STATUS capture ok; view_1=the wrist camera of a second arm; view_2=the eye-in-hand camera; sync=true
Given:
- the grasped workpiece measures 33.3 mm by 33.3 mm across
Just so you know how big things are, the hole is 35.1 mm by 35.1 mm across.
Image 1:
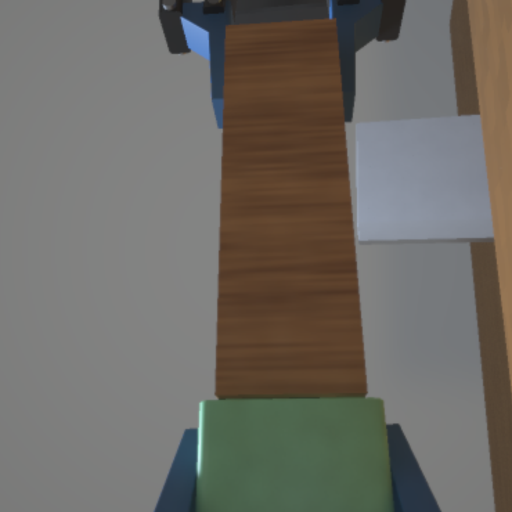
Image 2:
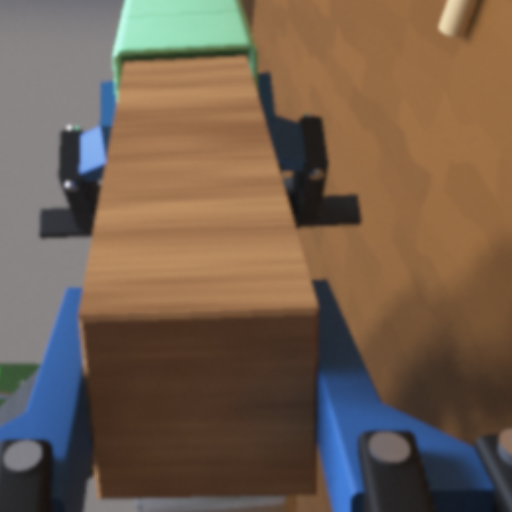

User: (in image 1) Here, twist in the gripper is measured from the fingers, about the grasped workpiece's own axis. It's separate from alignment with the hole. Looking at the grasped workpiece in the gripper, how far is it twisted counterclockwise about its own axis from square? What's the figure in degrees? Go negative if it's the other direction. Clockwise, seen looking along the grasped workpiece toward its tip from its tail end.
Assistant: 0
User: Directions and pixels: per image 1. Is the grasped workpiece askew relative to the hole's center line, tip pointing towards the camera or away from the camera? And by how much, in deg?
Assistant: 0 degrees
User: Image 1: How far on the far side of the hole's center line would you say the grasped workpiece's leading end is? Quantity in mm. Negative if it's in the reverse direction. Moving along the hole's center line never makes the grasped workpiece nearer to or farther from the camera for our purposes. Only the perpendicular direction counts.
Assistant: 0.0
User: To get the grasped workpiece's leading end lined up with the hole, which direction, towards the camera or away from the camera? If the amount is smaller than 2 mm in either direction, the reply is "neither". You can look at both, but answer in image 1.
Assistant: neither
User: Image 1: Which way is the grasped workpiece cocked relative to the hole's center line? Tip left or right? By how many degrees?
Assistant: 0 degrees
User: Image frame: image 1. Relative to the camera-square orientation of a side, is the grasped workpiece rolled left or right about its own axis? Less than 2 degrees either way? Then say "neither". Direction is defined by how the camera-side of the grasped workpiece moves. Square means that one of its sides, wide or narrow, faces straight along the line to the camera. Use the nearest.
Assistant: neither
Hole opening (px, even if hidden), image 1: [292, 412]
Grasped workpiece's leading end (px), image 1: [292, 408]
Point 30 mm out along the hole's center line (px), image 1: [288, 296]
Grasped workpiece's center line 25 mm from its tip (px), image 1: [289, 311]
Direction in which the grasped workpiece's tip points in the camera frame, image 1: [0.00, 0.91, -0.42]
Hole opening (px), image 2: [187, 113]
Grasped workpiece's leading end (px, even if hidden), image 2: [187, 114]
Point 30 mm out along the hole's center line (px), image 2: [190, 160]
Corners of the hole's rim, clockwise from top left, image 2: [120, 57], [249, 51], [251, 167], [129, 172]
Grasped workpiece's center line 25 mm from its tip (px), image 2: [189, 153]
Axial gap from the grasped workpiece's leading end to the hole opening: 0.8 mm
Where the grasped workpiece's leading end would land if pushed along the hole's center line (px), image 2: [187, 113]
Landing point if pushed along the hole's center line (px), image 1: [292, 412]
